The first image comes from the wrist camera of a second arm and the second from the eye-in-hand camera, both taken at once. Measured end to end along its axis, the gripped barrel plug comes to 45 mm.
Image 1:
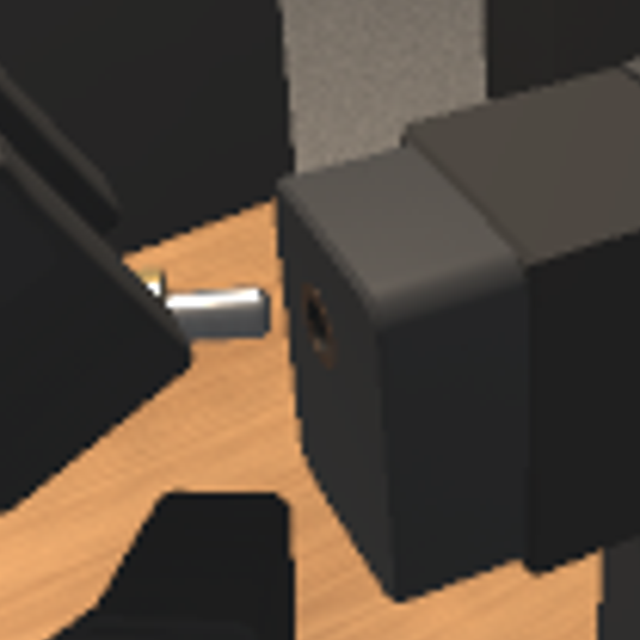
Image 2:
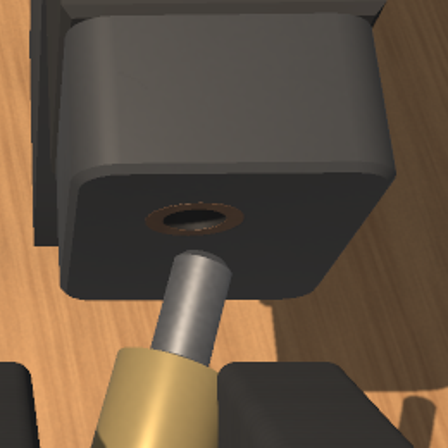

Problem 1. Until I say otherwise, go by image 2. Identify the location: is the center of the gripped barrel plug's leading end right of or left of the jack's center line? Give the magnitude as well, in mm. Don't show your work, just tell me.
Right, 1 mm

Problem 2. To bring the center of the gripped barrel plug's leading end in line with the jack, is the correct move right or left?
Left

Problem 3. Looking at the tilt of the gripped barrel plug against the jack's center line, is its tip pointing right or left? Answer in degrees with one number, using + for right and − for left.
18.6

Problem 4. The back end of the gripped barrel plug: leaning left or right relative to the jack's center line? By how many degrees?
Left, 18.6 deg

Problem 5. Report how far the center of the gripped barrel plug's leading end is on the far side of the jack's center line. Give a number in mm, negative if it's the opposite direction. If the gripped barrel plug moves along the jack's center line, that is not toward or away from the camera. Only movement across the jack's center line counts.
-4

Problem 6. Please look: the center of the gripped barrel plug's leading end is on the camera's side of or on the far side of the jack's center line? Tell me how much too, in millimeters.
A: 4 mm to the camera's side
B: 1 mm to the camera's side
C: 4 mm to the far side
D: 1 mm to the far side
A
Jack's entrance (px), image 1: [318, 325]
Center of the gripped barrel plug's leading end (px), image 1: [270, 310]
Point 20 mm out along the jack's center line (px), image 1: [140, 377]
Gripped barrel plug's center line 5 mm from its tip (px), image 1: [222, 314]
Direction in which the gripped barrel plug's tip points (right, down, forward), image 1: [0.99, -0.09, 0.07]
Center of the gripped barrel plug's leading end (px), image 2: [205, 258]
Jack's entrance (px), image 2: [194, 219]
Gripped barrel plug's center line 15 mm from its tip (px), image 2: [164, 414]
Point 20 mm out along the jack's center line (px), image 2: [212, 429]
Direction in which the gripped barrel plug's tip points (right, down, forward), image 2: [0.32, -0.83, 0.46]
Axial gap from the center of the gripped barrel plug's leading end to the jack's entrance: 5 mm
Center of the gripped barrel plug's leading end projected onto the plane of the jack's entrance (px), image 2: [200, 206]
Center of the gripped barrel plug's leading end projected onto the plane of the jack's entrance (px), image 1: [315, 297]

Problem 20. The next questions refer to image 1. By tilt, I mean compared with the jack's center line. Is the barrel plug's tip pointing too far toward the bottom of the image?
Yes

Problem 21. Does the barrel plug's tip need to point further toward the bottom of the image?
No
